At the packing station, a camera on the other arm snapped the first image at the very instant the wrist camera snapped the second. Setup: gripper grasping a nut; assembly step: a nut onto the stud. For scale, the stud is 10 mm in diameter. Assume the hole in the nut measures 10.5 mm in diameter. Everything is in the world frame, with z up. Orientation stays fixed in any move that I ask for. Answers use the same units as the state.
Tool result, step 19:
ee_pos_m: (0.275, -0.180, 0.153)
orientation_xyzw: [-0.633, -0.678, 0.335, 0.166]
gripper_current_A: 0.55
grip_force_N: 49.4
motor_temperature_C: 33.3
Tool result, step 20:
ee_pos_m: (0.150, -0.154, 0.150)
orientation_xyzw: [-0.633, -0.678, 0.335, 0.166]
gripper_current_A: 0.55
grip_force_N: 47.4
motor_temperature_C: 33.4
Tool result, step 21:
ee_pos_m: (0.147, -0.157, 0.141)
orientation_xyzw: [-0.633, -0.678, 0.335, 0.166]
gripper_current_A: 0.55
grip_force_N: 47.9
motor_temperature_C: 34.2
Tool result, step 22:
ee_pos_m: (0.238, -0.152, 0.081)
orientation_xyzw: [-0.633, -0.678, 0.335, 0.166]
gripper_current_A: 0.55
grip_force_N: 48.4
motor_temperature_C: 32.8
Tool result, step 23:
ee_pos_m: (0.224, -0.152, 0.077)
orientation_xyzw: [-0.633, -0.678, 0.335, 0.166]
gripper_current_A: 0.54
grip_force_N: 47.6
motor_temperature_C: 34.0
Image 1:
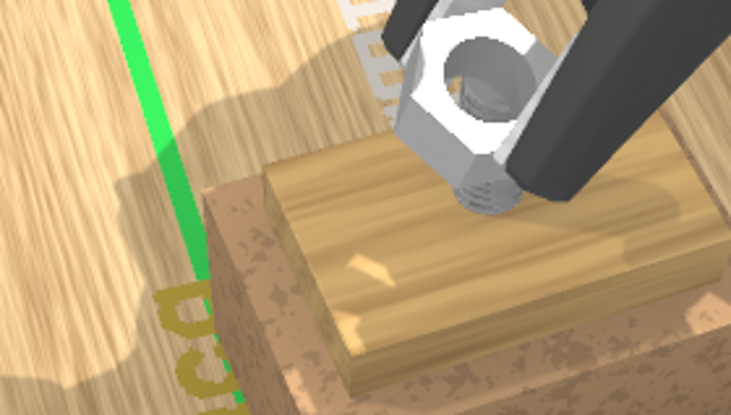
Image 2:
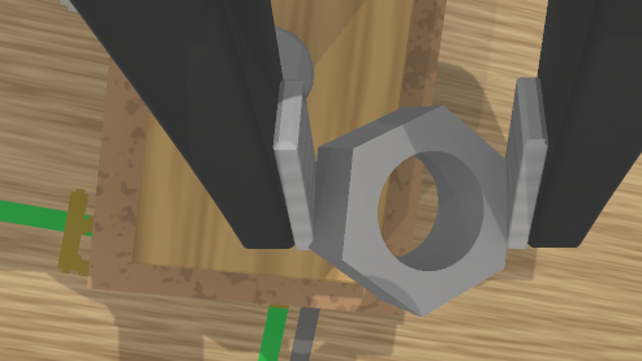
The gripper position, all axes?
(0.224, -0.152, 0.077)

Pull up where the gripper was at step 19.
(0.275, -0.180, 0.153)

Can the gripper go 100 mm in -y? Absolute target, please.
(0.224, -0.252, 0.077)

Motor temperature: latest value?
34.0 C
